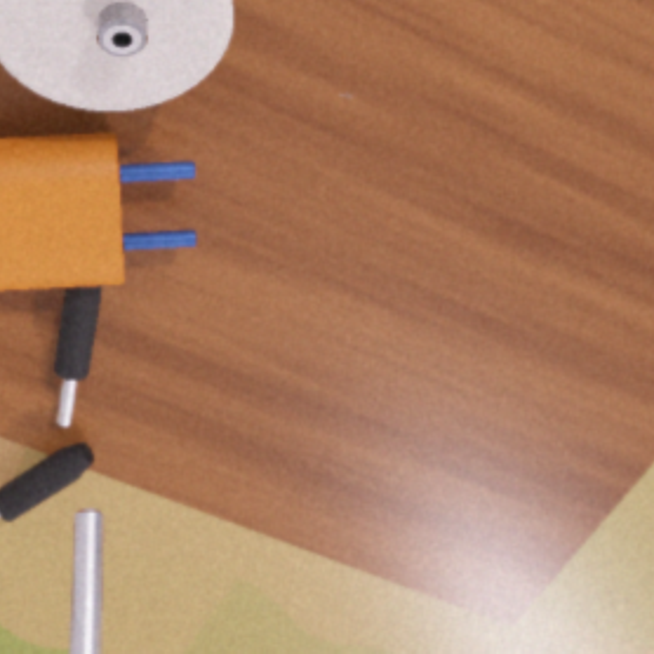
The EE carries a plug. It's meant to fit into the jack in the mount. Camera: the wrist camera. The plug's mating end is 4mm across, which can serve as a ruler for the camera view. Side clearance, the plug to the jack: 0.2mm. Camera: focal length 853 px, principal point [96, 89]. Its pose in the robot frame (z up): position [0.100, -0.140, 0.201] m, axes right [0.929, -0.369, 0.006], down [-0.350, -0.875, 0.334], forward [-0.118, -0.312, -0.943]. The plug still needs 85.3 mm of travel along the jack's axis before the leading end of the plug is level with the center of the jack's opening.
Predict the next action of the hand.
Swing the plug's tail end 8° nearer to the camera, pivoting on its tip. Move the plug 3.4 mm to the right and 5.4 mm nearer to the camera. Then guide it straight in.

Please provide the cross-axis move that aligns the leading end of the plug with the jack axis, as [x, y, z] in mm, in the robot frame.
[4.9, 3.2, 2.5]

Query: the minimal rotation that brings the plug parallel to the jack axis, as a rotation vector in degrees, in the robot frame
[-8, 3, 0]

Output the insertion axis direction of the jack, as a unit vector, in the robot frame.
[0.19, 0.39, -0.90]

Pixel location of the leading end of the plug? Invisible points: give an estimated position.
[89, 510]

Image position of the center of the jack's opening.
[122, 39]

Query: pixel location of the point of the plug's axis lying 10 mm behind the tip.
[86, 599]

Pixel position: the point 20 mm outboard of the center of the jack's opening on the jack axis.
[121, 114]

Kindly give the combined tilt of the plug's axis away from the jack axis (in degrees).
8°
